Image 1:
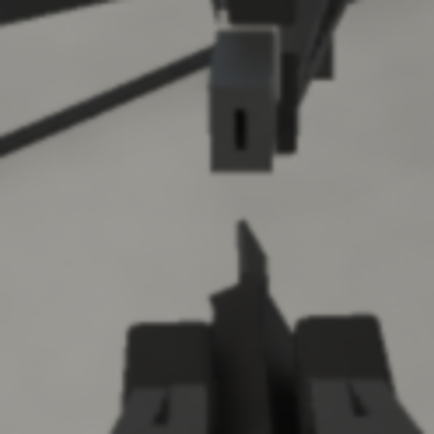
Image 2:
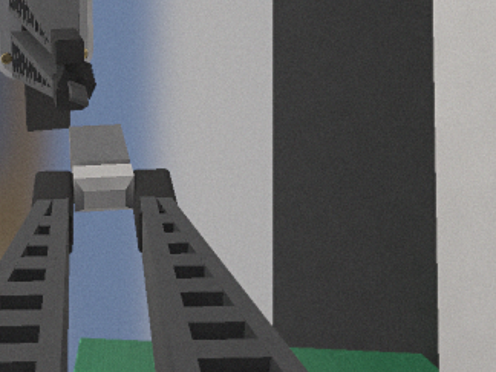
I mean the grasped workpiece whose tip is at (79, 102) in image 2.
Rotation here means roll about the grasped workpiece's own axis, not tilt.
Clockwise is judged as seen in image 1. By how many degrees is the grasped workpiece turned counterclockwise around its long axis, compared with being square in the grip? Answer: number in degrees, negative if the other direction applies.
25
